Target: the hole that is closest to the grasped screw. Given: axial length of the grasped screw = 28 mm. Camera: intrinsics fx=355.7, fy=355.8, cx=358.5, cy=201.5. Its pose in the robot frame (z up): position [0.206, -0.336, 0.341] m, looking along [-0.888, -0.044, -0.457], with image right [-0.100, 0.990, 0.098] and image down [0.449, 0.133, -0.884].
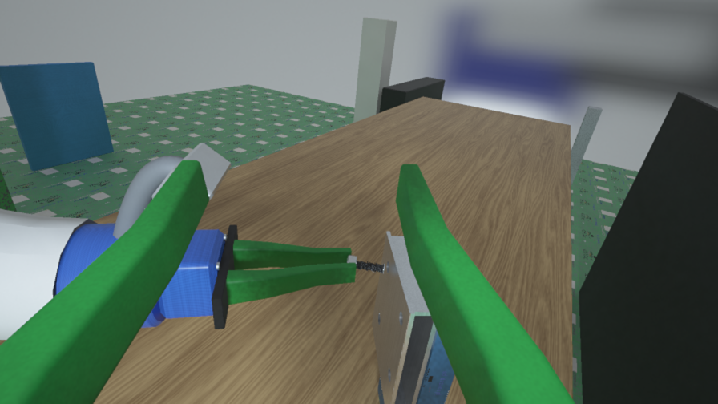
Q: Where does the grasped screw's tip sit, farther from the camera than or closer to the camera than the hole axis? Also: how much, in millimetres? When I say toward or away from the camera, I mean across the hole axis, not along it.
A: Can't tell exactly from this view: probably between 13.0 mm closer and 2.0 mm farther. A closer look or another angle would help.
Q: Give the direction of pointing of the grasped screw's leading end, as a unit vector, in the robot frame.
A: [0.00, 1.00, -0.01]
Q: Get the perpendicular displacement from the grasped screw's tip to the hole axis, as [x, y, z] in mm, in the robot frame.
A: [-1.5, -0.3, 0.2]
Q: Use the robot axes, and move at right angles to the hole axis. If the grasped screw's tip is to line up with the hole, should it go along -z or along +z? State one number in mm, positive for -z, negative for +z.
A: -0.2
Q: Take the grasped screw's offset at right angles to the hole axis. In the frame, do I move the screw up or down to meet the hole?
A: up
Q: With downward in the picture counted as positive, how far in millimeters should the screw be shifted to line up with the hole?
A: -1.1 mm
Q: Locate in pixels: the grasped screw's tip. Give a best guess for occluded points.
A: x=384, y=268
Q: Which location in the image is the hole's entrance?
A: x=387, y=267
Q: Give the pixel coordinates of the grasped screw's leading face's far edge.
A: x=383, y=268
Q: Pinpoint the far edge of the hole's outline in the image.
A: x=386, y=267
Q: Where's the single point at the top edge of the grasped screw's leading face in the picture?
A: x=384, y=263
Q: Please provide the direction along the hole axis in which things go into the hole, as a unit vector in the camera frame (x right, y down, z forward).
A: [0.99, 0.05, 0.12]
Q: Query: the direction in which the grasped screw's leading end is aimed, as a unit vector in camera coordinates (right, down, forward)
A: [0.99, 0.14, -0.04]
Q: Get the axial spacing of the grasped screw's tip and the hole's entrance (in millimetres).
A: 3.2 mm
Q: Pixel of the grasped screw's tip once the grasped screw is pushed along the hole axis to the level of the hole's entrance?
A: x=388, y=268
